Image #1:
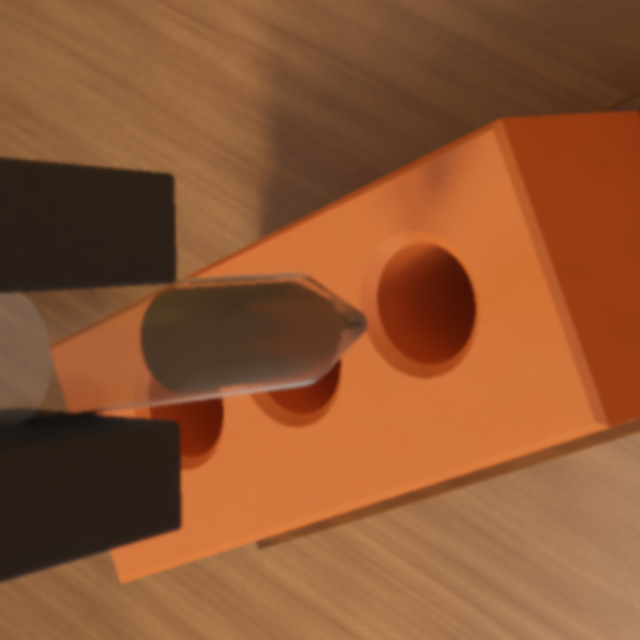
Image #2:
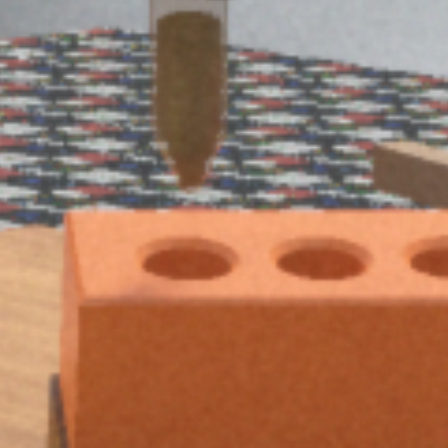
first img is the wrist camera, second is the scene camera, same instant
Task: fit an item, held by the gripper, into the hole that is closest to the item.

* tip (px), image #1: [356, 323]
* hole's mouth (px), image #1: [417, 304]
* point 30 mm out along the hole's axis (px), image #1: [233, 339]
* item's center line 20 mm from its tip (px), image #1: [232, 335]
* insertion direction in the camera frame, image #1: [0.69, -0.11, 0.72]
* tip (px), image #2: [190, 190]
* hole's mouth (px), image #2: [187, 258]
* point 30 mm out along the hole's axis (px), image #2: [195, 77]
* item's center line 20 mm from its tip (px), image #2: [189, 71]
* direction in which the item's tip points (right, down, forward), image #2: [0.00, 0.92, 0.39]
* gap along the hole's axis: 11 mm
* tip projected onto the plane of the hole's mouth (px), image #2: [187, 256]
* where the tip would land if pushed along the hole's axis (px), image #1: [419, 311]
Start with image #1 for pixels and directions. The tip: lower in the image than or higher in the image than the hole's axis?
lower
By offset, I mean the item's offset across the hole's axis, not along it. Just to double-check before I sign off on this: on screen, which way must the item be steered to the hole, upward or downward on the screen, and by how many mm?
Upward, 1 mm
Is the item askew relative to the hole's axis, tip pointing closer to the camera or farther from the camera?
farther
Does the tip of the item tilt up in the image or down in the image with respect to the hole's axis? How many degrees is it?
3° down
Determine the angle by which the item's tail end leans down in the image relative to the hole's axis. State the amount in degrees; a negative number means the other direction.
-3
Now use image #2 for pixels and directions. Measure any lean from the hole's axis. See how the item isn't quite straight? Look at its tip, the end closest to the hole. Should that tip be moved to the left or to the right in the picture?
Left
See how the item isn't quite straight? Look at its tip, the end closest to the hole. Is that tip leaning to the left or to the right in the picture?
Right
